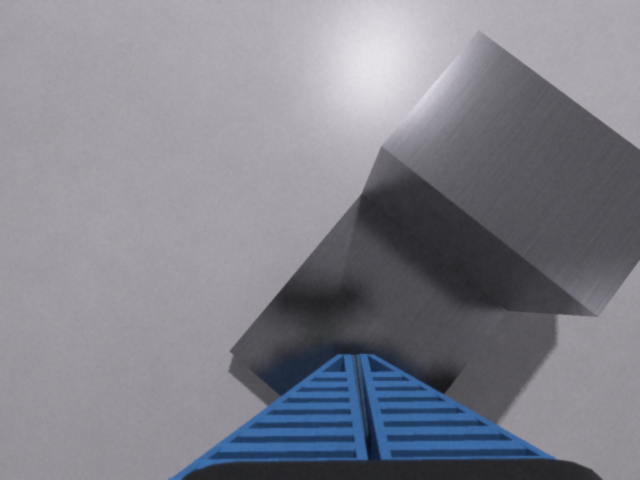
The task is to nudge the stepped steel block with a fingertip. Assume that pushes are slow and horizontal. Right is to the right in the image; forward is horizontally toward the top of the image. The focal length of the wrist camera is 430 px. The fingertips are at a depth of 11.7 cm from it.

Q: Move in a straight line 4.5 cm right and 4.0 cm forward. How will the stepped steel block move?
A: It slides, and turns counterclockwise by about 25° (seen from above).
